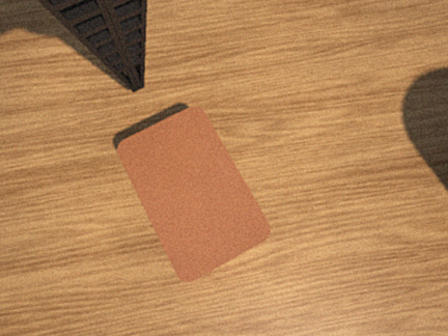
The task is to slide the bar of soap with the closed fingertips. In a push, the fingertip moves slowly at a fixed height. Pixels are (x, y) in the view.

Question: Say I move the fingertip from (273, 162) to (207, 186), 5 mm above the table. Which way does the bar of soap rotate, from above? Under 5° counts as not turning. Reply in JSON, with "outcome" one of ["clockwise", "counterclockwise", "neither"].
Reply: {"outcome": "neither"}
